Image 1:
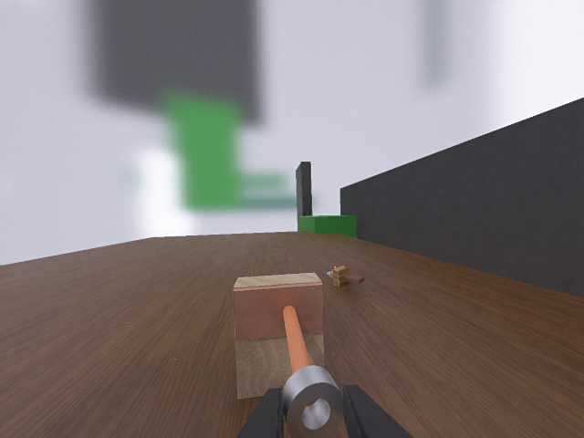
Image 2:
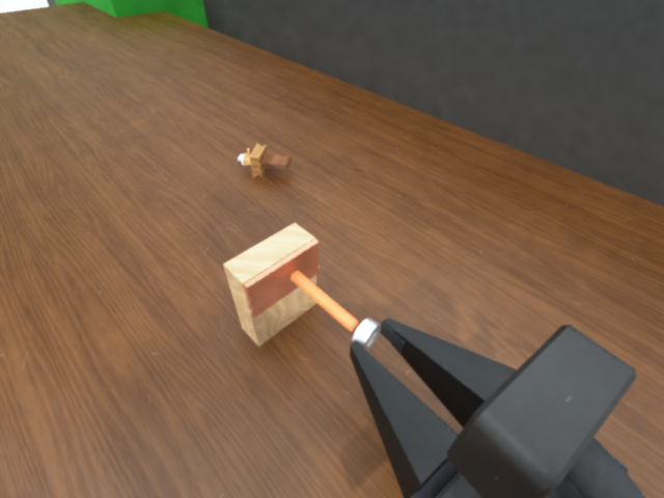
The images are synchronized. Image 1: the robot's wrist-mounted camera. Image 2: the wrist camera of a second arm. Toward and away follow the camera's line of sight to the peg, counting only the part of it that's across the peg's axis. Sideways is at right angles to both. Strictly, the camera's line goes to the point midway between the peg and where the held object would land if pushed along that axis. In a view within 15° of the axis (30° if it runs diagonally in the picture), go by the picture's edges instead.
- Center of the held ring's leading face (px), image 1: (308, 393)
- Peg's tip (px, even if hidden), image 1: (304, 382)
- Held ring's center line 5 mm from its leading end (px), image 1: (313, 405)
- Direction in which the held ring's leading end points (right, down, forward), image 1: [-0.25, 0.00, 0.97]
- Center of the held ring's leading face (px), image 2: (360, 331)
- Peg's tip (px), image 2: (355, 327)
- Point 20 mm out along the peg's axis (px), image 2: (381, 350)
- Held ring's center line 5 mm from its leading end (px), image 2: (367, 336)
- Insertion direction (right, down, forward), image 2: [-0.69, -0.51, 0.50]
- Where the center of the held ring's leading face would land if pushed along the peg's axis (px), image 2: (356, 328)
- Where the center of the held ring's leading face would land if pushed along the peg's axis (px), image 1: (306, 385)

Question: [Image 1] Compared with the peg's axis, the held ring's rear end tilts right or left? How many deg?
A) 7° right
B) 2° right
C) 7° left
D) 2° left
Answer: A

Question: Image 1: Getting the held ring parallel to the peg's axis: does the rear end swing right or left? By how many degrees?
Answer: 7° left

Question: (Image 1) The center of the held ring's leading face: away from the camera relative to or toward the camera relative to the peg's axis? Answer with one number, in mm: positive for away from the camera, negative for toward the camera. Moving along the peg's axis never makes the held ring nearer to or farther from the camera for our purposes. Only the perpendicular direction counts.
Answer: 1

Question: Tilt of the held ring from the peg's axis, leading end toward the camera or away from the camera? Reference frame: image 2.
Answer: Toward
